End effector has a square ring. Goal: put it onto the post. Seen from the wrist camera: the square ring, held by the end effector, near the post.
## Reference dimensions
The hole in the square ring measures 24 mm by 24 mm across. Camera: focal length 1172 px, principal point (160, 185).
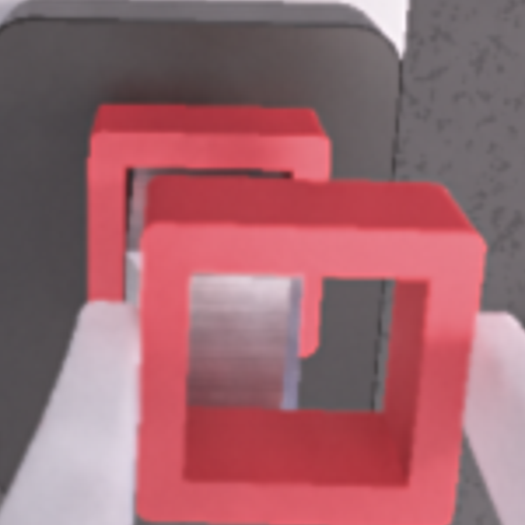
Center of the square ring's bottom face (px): (288, 316)
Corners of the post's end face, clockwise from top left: (143, 274), (290, 278), (282, 409), (140, 406)
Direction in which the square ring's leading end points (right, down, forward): [0.01, -0.31, 0.95]
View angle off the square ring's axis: 25°
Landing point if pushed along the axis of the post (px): (286, 309)

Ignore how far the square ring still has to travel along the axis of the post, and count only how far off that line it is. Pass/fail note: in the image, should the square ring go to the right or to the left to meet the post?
To the left

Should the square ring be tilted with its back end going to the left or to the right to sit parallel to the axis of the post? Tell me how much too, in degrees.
0°

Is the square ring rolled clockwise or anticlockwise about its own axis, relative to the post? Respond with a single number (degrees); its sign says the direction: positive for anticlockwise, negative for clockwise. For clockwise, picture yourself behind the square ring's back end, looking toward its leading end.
0

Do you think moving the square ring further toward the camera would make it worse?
Yes

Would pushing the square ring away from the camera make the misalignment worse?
No
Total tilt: 0°
